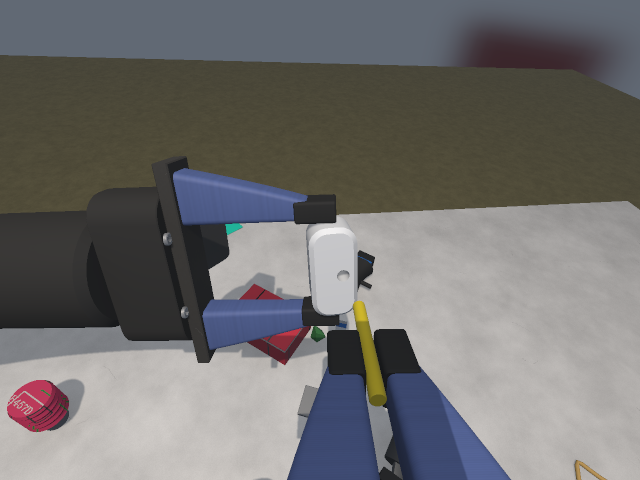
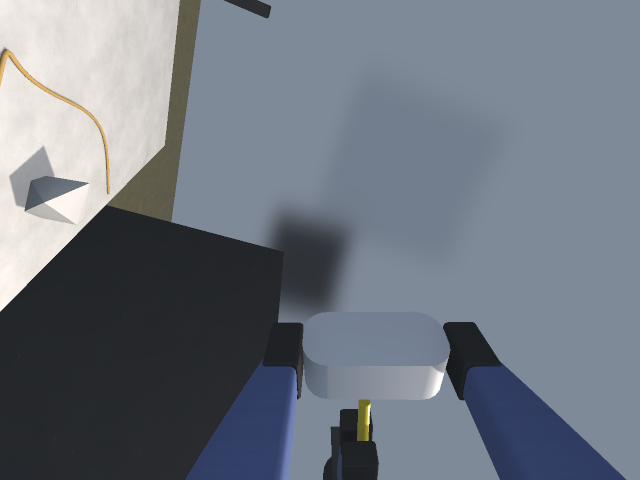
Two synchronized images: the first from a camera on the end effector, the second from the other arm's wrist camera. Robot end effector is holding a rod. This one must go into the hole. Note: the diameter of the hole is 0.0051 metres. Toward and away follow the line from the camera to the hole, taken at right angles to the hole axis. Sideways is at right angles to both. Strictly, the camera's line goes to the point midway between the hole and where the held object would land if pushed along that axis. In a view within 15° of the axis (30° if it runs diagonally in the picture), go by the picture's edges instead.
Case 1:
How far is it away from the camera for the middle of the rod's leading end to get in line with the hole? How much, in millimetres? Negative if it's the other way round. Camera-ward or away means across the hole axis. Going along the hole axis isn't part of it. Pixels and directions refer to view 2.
-1
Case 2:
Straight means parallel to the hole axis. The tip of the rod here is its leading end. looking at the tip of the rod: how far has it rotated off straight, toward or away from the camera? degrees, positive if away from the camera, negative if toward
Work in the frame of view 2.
+6.0°
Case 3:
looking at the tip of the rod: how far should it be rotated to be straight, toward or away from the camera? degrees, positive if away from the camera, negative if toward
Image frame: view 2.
-6.0°
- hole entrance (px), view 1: (343,275)
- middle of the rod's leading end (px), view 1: (358,305)
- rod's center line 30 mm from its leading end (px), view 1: (372,371)
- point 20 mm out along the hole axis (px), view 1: (353,303)
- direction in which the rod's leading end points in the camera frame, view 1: [-0.01, -0.37, 0.93]
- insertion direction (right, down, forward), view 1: [-0.11, -0.37, 0.92]
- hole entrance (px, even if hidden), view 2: (368,363)
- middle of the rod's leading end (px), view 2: (364,401)
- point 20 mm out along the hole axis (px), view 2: (365,402)
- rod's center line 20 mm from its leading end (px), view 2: (362,437)
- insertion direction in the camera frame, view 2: [-0.02, -0.85, -0.53]
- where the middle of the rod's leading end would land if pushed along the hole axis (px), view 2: (368,360)
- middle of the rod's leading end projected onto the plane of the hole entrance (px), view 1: (346,275)
